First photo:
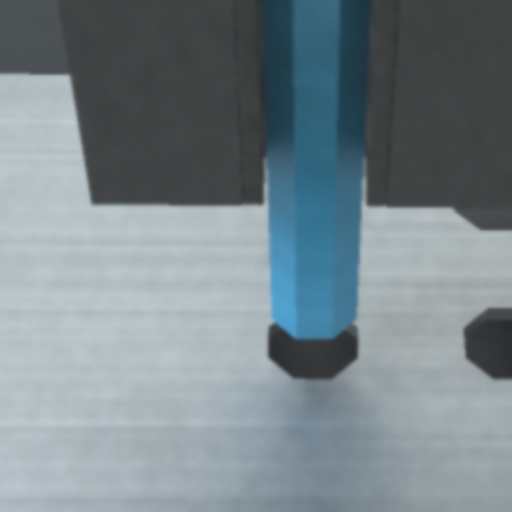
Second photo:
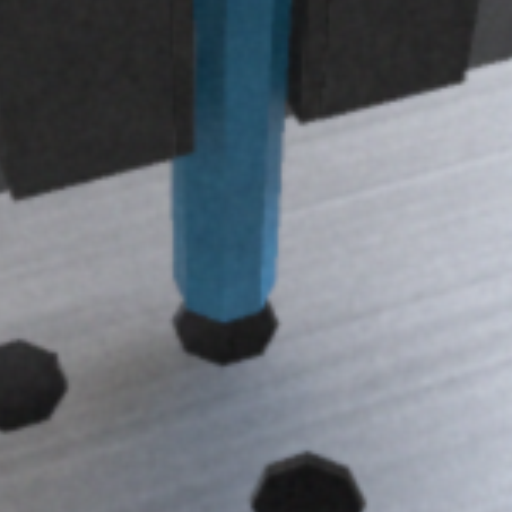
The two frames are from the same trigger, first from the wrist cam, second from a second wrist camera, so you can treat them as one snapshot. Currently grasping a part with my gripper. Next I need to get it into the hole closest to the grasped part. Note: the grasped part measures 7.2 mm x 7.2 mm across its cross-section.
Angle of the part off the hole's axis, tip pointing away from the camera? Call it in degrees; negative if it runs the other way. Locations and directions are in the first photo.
0
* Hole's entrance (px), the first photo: (313, 342)
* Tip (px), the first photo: (314, 307)
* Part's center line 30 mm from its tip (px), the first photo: (316, 35)
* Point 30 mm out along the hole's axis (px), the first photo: (314, 88)
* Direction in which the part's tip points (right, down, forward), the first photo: [-0.04, 0.63, 0.77]
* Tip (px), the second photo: (224, 283)
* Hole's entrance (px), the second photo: (225, 322)
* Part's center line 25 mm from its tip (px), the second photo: (227, 47)
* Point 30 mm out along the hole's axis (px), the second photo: (229, 46)
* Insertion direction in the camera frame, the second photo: [-0.04, 0.63, 0.77]
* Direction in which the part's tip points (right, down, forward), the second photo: [-0.04, 0.63, 0.77]
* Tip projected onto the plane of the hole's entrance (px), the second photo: (224, 321)
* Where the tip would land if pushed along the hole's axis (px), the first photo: (314, 342)
